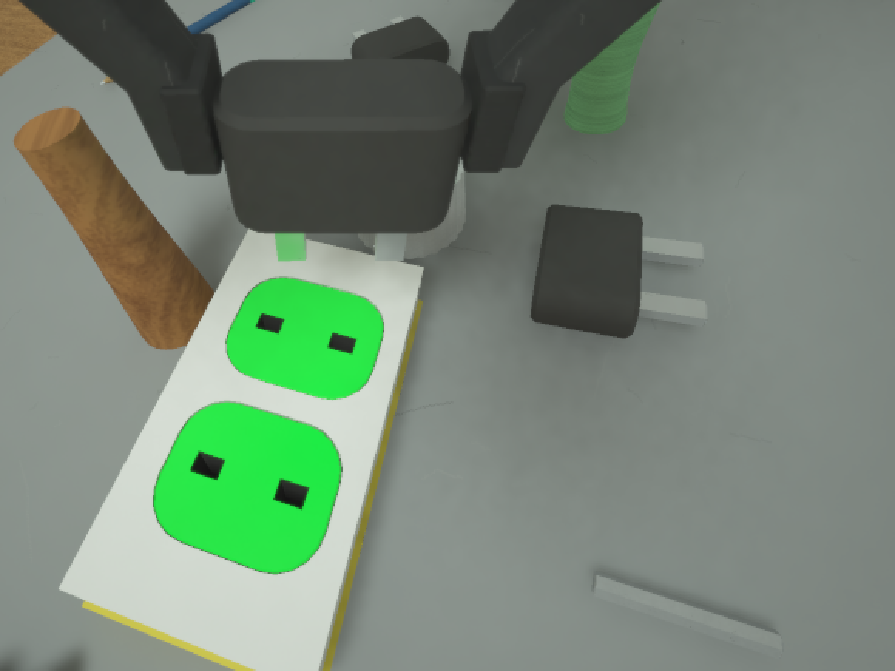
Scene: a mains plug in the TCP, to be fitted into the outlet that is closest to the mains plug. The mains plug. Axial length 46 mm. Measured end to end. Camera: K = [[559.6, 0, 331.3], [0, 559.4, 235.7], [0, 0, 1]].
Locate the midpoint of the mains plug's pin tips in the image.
[340, 255]

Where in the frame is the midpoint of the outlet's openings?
[305, 333]

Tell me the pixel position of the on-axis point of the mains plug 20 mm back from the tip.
[341, 195]

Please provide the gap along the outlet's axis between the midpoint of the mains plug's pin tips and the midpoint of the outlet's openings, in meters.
0.040 m

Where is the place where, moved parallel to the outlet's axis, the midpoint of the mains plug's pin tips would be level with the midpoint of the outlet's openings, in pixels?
[340, 340]

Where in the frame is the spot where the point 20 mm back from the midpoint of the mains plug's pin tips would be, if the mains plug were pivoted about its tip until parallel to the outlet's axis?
[340, 195]

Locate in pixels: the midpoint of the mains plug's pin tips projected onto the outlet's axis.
[296, 247]

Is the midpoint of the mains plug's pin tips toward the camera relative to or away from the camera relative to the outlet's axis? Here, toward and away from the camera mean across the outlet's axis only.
Toward

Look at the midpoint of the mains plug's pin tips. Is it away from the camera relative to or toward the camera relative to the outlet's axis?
Toward

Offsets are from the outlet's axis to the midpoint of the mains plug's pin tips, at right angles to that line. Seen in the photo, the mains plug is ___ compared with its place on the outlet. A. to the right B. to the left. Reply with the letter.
A

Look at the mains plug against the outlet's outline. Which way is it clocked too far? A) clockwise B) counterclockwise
B

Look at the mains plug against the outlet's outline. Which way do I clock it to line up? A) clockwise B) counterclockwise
A

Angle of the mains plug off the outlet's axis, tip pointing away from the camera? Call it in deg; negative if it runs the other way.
0

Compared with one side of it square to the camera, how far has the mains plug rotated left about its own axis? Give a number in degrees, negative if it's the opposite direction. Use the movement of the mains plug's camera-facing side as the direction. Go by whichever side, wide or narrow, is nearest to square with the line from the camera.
-1
